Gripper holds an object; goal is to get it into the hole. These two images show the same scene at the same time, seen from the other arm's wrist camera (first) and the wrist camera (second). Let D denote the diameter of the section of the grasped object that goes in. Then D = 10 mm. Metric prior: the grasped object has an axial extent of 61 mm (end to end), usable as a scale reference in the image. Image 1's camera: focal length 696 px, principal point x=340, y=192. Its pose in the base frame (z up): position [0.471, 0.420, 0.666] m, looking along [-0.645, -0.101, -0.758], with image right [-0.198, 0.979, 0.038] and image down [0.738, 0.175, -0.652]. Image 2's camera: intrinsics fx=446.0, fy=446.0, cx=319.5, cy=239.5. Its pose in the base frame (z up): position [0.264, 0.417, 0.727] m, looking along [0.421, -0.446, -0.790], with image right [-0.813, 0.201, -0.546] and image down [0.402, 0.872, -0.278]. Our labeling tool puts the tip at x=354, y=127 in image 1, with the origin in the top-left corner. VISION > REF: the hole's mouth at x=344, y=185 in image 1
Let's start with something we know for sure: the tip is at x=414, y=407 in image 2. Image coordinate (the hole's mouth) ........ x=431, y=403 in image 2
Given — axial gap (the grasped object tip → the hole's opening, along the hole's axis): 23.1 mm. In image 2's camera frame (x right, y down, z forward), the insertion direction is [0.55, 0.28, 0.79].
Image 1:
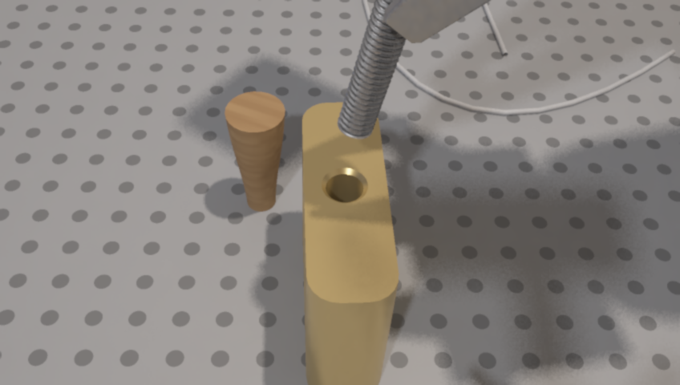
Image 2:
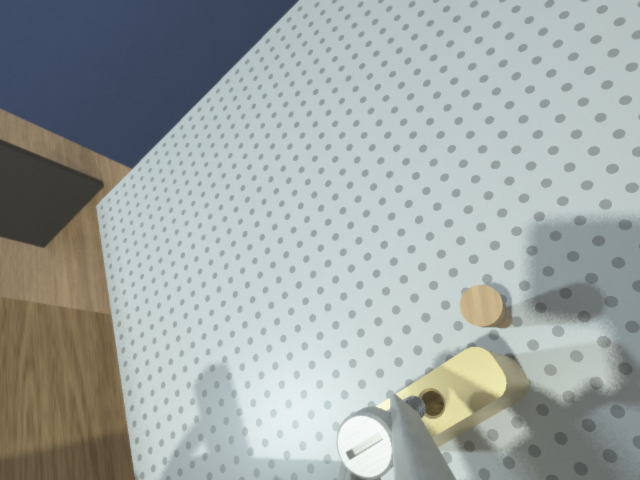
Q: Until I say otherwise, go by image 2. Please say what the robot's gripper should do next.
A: Swing the object's back end 10° toward the top of the picture and 6° to the far side, pivoting on its tip. Move the object 1.4 mm toward the top of the picture and 0.9 mm to the far side. Then slide it straight in.
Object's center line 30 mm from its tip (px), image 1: x=386, y=33
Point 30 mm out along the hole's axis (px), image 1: x=349, y=108
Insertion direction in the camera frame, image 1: [-0.04, 0.65, 0.76]
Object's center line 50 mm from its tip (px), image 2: x=375, y=437
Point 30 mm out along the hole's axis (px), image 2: x=405, y=404
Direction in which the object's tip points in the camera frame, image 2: [0.44, 0.14, 0.89]
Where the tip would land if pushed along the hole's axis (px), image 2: x=433, y=406
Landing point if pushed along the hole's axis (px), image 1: x=350, y=184
